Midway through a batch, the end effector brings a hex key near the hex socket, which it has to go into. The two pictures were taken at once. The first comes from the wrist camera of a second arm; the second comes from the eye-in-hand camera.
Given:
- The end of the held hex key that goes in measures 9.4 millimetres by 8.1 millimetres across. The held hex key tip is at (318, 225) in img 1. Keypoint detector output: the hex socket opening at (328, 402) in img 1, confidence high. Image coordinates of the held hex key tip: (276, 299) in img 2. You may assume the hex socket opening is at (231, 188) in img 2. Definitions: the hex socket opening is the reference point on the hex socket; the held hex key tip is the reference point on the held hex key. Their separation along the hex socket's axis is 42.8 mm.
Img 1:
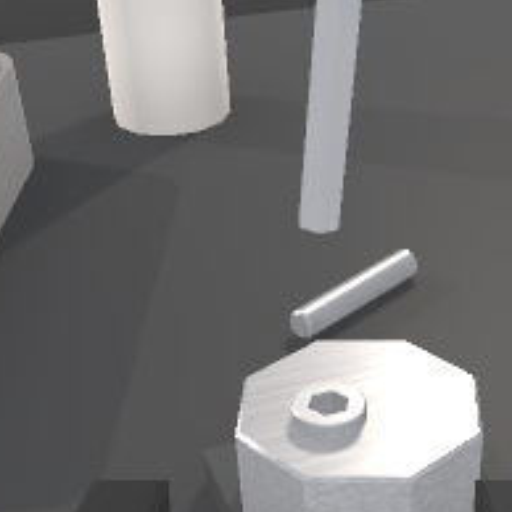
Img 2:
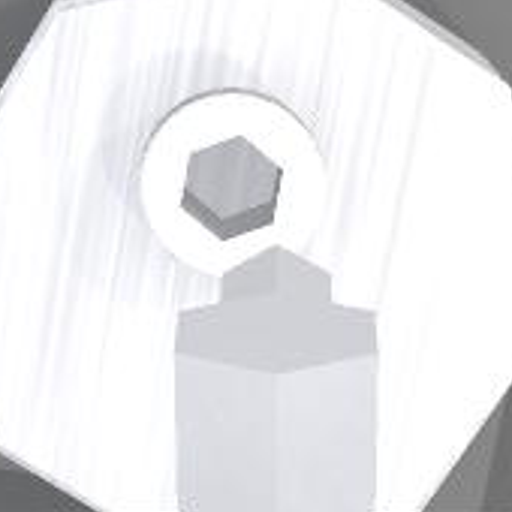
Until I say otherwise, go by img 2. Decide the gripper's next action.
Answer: Swing the hex key's back end 7.1° toward the top of the picture, pivoting on its tip. Roll it 10.6° clockwise, as seen from its back end. Move the hex key 3 mm to the left and 1 mm toward the top of the picture. Then guide it straight in.

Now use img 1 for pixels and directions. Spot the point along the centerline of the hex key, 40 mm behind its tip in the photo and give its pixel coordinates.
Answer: (336, 23)

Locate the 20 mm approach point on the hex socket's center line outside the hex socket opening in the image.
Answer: (326, 328)

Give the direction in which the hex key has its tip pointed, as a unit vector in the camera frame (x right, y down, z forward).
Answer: [-0.09, 0.79, 0.61]

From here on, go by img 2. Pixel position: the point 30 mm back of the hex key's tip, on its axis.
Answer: (276, 462)

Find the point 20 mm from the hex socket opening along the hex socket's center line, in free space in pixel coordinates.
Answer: (232, 230)

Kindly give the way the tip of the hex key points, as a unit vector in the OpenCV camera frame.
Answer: [0.00, -0.45, 0.89]

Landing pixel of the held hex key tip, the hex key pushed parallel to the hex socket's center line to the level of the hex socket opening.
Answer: (266, 196)

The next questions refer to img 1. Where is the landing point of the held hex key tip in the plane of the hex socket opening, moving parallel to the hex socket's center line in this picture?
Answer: (324, 395)
